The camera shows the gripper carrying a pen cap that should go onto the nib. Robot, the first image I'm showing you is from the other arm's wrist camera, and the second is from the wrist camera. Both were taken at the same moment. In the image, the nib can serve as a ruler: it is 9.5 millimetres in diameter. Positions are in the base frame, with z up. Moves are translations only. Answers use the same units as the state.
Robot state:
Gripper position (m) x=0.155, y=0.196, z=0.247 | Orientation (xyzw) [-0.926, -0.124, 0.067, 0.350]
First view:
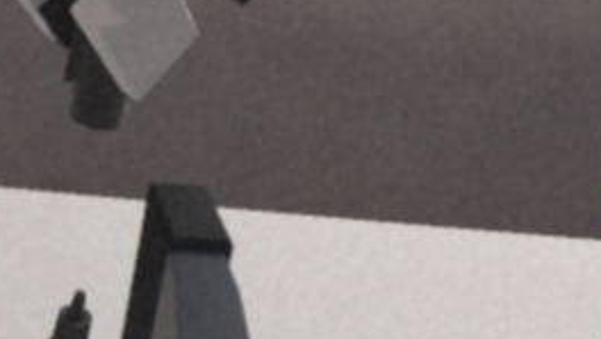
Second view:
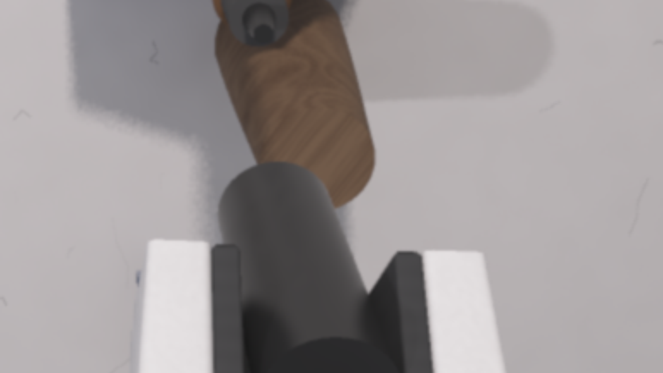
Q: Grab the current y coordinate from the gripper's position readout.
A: 0.196 m

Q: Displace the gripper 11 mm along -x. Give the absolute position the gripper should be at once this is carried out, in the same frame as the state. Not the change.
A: x=0.144, y=0.196, z=0.247
